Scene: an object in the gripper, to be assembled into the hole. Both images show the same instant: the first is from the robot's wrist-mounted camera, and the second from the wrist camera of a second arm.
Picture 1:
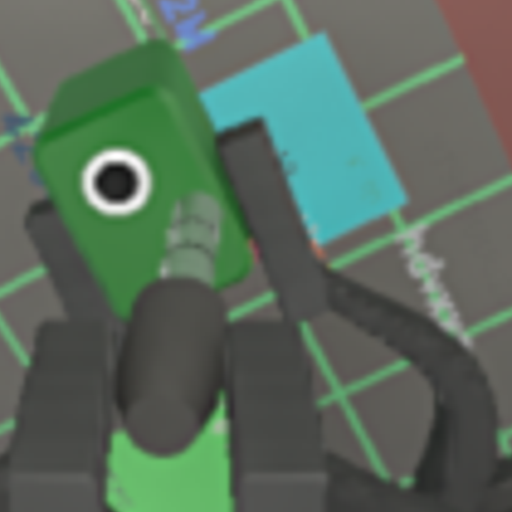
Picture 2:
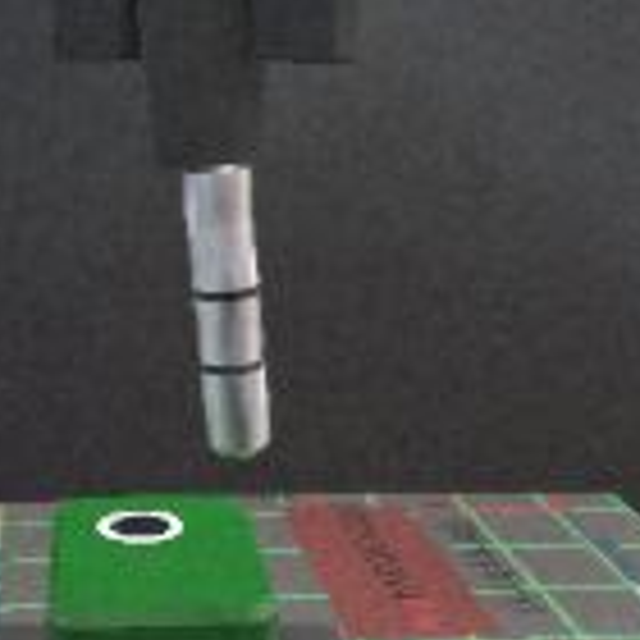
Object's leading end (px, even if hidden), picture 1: [198, 211]
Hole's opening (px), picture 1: [116, 182]
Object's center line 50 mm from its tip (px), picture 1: [163, 416]
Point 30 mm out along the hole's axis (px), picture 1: [104, 261]
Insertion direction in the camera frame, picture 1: [-0.02, -0.46, 0.89]
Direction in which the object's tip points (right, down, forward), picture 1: [0.06, -0.53, 0.85]
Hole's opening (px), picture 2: [140, 526]
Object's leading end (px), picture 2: [239, 449]
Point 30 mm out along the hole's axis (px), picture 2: [138, 255]
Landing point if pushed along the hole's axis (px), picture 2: [237, 543]
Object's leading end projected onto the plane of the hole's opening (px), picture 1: [197, 186]

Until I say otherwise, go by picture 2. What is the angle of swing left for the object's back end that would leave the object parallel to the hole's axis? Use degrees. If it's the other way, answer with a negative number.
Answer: -6

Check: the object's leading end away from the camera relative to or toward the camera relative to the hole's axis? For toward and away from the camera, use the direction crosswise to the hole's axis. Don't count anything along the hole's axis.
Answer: Toward

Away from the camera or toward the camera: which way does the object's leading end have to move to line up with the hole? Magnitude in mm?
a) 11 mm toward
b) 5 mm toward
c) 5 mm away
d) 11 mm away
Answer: c

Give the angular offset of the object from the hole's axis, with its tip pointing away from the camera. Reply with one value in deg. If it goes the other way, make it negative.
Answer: 3

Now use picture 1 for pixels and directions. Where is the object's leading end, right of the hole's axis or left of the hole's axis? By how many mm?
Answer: Right, 11 mm

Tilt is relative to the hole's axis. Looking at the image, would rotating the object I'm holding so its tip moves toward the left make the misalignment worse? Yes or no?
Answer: No

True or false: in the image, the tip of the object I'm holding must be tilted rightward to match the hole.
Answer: False
